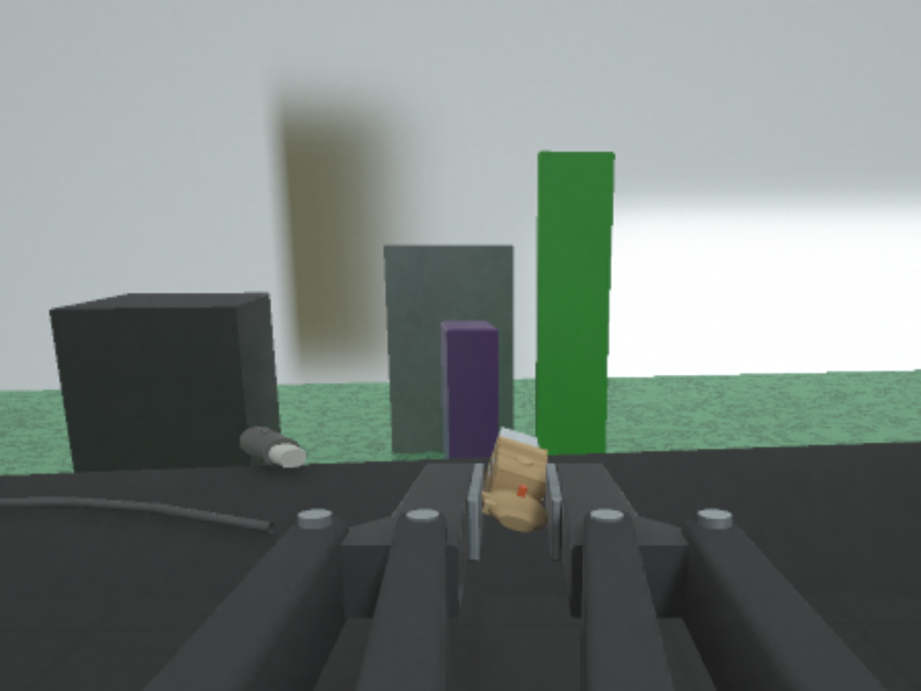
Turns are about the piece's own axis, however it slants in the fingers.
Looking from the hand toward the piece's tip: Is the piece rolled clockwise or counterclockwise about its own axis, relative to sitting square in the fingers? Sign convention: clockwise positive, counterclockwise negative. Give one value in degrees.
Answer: 18

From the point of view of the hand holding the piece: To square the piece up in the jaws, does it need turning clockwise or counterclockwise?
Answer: counterclockwise

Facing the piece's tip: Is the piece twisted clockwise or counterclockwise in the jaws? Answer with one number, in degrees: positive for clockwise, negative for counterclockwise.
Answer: -18

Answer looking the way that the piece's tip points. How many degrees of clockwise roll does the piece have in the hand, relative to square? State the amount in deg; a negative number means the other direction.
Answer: 18

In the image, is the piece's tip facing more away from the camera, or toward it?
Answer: away
